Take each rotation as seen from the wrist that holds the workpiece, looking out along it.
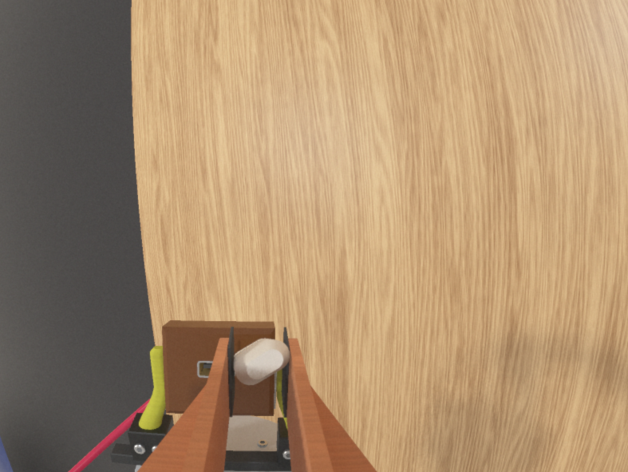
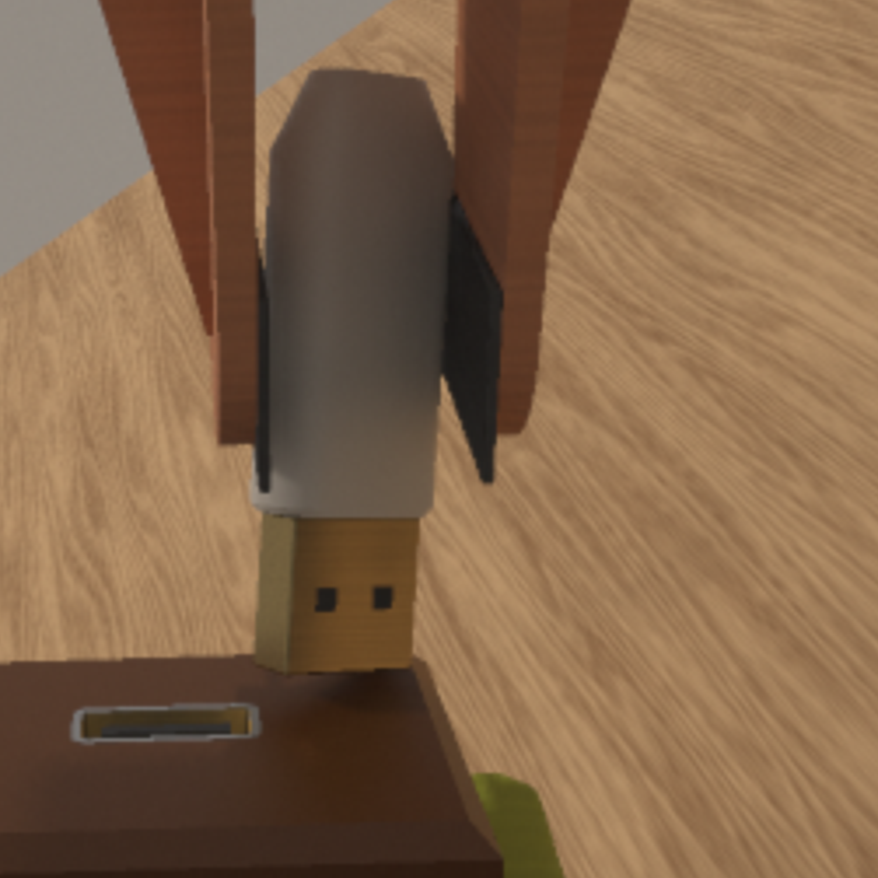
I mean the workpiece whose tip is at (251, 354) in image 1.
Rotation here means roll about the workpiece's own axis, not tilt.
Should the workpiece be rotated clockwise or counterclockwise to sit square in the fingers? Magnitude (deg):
Clockwise, 31°

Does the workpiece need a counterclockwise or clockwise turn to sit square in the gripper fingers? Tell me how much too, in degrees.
Clockwise, 31°
